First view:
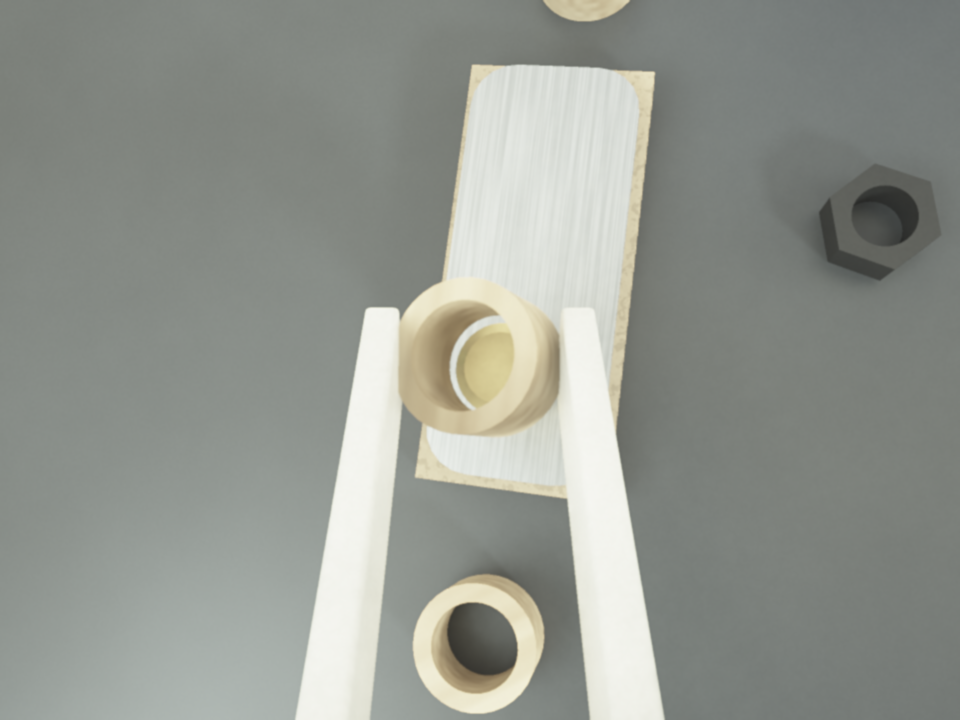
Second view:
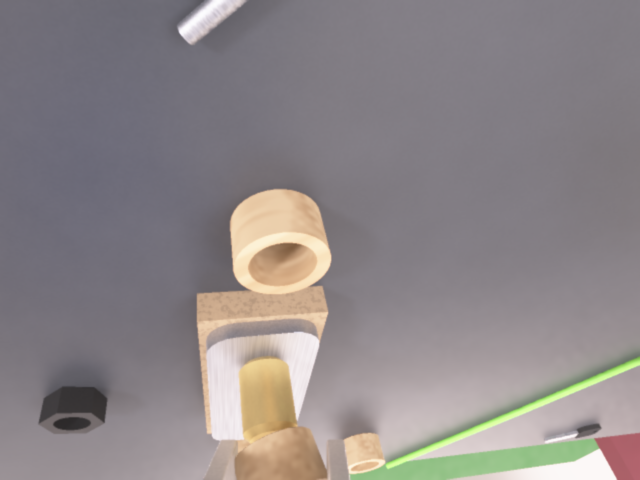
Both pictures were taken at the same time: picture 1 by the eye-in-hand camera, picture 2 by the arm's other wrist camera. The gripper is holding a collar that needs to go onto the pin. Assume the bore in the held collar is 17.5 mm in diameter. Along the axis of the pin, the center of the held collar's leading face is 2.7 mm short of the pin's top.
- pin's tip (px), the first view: (499, 367)
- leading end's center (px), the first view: (496, 365)
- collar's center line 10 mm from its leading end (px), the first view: (474, 359)
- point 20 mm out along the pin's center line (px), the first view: (480, 350)
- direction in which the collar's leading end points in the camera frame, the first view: [0.38, 0.12, 0.92]
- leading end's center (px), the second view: (272, 447)
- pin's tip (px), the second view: (271, 438)
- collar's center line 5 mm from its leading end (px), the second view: (278, 464)
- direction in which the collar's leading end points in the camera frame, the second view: [-0.38, -0.69, 0.61]
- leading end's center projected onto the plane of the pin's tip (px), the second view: (271, 438)
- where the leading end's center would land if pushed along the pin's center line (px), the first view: (499, 367)
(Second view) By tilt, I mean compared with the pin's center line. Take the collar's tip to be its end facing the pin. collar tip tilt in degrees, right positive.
-12.3
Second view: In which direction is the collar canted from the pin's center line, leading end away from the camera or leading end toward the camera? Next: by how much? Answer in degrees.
1.0° away
